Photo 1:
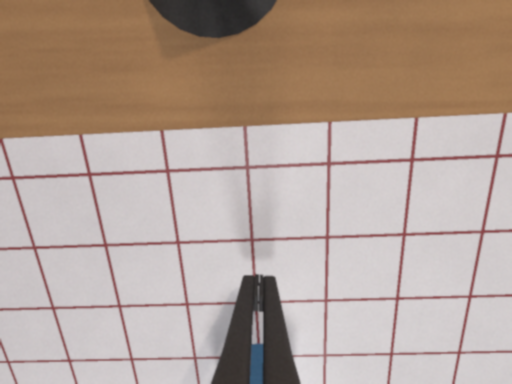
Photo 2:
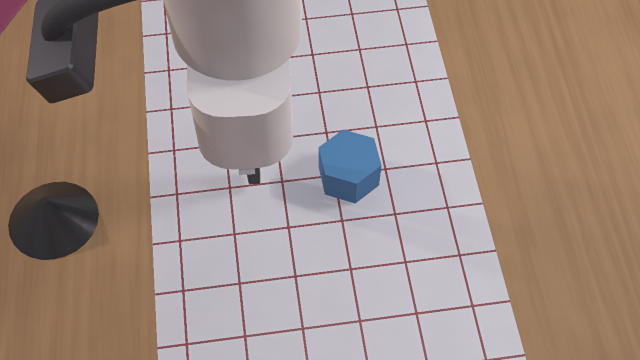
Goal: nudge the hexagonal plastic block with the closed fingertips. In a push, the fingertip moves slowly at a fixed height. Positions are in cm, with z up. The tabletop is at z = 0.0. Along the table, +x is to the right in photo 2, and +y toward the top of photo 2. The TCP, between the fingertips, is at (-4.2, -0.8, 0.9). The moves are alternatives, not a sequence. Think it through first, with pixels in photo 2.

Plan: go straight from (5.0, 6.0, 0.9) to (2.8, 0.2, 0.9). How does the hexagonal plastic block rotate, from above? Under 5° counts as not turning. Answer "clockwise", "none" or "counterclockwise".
Center of mass: (349, 166)
Path: (379, 99) to (351, 163)
The line of the push goes through the center of mass.
That leaves almost no lever to turn it.
Answer: none

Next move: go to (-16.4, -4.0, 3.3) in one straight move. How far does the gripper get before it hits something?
Path of the gripper's tip: (254, 175) to (68, 196)
Height above the table: 0.9 cm to 3.3 cm
Nothing is in the way.
Answer: All the way
